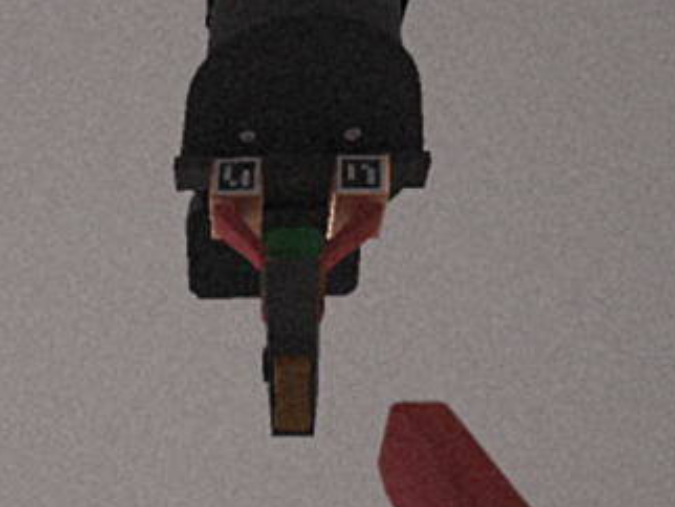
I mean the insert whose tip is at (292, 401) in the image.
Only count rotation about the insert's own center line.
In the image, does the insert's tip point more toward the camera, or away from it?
toward
